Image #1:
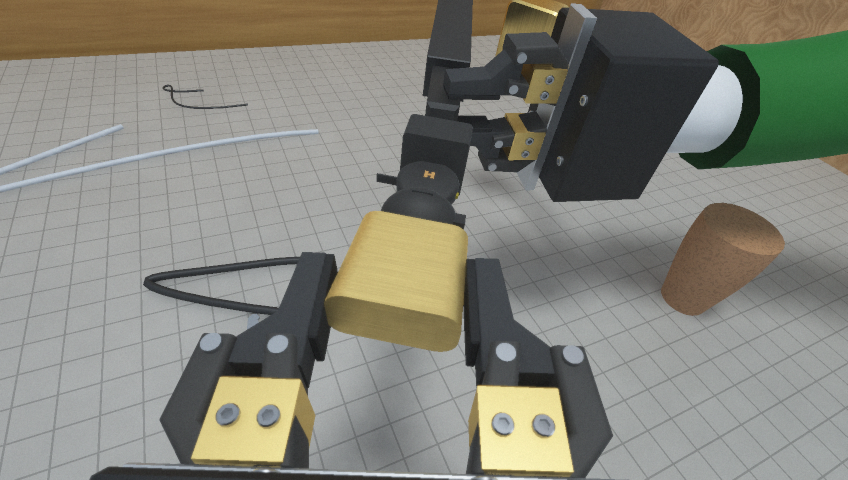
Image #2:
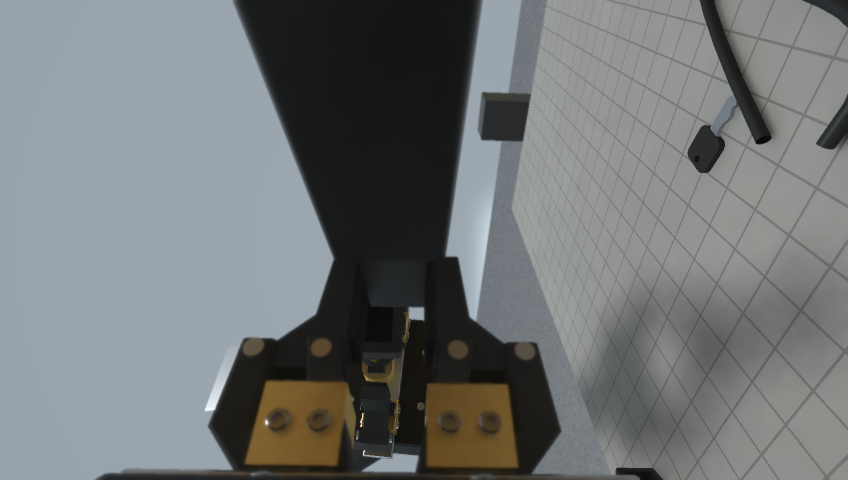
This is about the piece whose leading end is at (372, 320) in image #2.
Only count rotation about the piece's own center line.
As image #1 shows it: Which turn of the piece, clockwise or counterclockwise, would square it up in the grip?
counterclockwise
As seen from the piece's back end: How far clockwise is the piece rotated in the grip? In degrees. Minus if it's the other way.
+5
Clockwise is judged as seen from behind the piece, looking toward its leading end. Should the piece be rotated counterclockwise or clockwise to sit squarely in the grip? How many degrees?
counterclockwise, 5°
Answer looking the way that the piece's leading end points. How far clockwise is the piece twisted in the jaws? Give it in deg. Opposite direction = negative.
+5
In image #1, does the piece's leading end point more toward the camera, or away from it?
away
